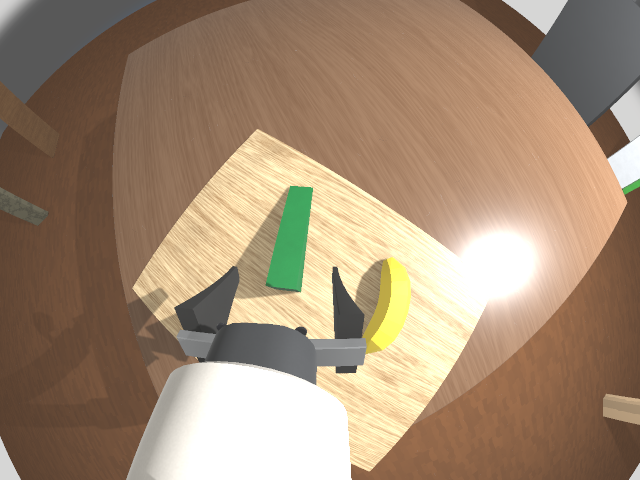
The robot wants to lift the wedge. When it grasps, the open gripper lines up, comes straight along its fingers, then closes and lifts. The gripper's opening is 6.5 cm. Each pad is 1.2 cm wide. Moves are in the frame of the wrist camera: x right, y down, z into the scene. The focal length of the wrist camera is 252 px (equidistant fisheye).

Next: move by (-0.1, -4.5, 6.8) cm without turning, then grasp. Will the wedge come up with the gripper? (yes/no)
no

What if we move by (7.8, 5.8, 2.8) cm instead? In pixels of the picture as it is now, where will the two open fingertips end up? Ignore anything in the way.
(346, 338) and (420, 333)

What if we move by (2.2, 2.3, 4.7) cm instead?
(279, 292) and (354, 292)
